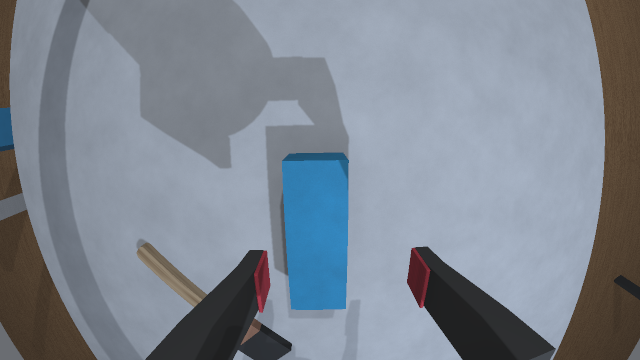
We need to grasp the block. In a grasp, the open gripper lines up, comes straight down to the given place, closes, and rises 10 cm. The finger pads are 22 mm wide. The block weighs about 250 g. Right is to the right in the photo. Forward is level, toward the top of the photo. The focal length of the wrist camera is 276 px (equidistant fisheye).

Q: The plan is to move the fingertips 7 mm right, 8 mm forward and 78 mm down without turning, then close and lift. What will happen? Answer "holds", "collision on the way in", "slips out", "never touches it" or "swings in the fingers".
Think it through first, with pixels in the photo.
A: Open fingertips: (294, 210) and (389, 208)
Their height above the table: 30 mm
Way in: a finger hits the block at (290, 231).
Answer: collision on the way in

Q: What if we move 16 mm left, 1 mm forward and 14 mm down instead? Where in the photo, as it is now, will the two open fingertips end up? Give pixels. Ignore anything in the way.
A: (246, 254) and (376, 254)

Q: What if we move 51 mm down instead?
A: (281, 232) and (388, 230)

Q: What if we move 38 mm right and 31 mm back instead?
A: (337, 314) and (456, 302)

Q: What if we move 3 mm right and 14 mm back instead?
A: (275, 289) and (410, 286)
